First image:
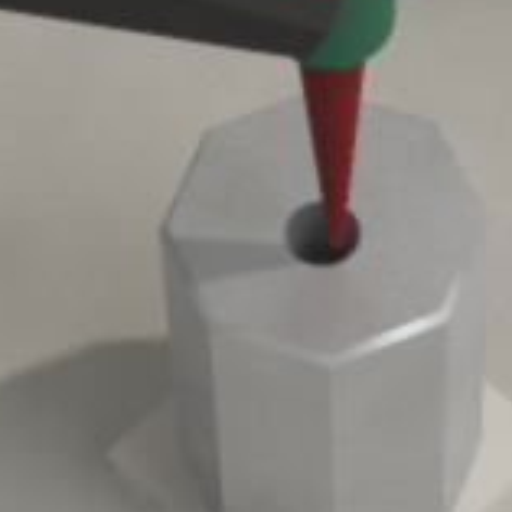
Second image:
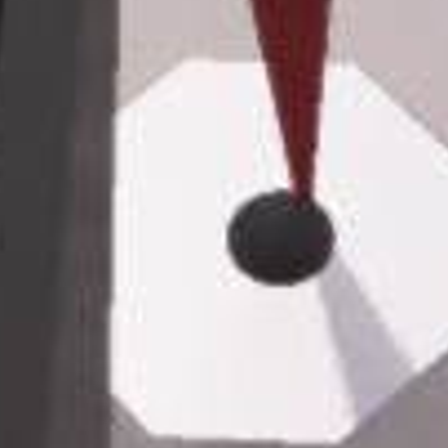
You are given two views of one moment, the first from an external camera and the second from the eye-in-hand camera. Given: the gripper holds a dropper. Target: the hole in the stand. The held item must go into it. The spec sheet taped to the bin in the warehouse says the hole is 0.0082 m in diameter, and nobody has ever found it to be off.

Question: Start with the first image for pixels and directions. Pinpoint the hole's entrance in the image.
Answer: (322, 233)

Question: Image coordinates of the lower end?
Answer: (336, 241)

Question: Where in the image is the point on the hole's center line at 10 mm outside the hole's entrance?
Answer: (321, 183)

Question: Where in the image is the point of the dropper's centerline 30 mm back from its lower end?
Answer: (332, 83)

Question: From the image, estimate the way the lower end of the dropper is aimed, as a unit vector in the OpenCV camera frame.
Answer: [0.04, 0.55, 0.83]

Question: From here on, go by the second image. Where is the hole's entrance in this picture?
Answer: (280, 237)

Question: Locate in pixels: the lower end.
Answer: (303, 197)

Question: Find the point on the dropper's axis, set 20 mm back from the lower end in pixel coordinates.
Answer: (293, 46)

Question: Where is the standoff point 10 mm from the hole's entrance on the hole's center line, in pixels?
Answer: (275, 167)

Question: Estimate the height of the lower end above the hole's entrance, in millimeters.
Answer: 2.1 mm

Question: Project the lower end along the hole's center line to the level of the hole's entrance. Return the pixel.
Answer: (304, 212)

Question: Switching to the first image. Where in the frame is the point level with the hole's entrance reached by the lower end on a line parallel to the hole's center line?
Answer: (336, 251)

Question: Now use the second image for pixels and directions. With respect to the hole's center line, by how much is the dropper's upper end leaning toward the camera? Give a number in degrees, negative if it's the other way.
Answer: 0

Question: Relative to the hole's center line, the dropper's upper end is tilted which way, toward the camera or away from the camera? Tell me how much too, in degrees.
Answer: 0°

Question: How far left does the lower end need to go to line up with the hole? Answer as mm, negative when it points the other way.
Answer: 1.9

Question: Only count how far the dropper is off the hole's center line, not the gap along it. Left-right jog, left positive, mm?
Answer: 1.9 mm

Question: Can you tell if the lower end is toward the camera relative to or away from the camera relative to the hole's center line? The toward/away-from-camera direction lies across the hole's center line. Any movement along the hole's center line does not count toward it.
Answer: Away

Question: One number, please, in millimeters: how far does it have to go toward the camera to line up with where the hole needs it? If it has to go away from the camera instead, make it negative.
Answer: +2.0 mm

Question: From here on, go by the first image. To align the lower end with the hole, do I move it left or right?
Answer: Left
